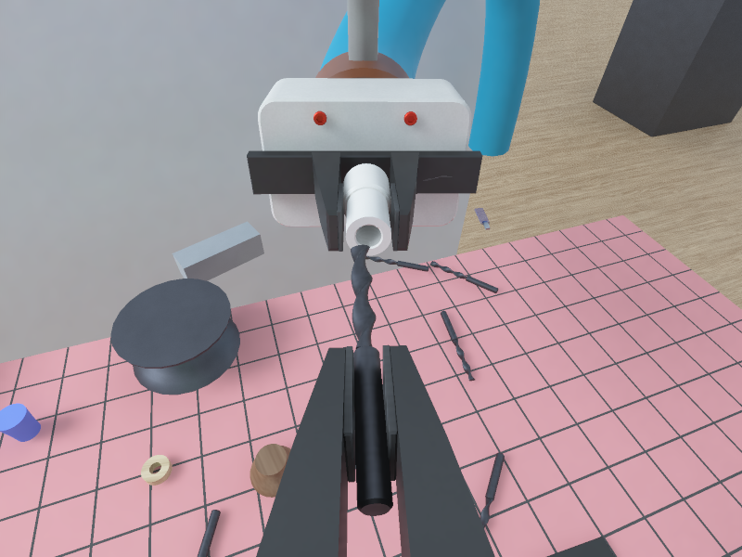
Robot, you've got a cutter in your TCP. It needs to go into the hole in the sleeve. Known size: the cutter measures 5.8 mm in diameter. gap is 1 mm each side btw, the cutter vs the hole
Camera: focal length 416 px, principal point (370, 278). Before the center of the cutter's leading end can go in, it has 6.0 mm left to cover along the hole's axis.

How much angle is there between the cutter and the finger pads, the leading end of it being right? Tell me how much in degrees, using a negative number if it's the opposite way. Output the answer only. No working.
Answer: -1.4
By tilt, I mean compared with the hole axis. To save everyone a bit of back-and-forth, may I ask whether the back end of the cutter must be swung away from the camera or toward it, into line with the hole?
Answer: Toward
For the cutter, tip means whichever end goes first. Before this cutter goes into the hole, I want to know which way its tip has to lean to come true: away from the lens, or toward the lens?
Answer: Away from the lens
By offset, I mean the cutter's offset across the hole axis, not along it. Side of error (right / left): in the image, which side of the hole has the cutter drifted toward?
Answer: Left
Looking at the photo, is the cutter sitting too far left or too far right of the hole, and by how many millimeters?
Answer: Too far left, 2.6 mm
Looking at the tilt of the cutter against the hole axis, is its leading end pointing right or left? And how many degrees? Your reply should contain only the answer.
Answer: left, 1.4°
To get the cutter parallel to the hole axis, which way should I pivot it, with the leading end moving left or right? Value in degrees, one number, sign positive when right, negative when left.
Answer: 1.4
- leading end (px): (360, 248)
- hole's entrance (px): (368, 236)
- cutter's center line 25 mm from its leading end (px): (363, 307)
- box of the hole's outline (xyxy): [355, 225, 381, 247]
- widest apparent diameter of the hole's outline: 26 px
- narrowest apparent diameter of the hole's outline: 22 px
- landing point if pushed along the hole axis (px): (359, 237)
